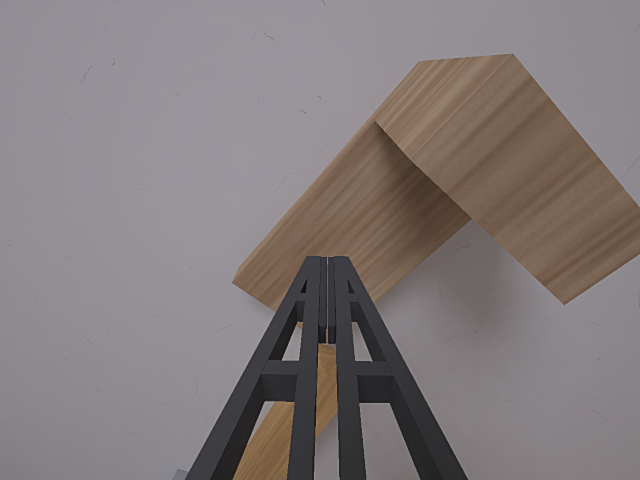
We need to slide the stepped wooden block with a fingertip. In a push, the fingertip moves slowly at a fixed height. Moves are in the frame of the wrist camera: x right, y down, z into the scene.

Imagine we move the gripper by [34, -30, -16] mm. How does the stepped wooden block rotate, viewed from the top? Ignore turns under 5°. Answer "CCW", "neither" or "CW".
CW

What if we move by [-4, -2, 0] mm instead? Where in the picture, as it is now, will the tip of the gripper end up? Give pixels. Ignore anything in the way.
[313, 257]

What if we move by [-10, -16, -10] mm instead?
[291, 208]
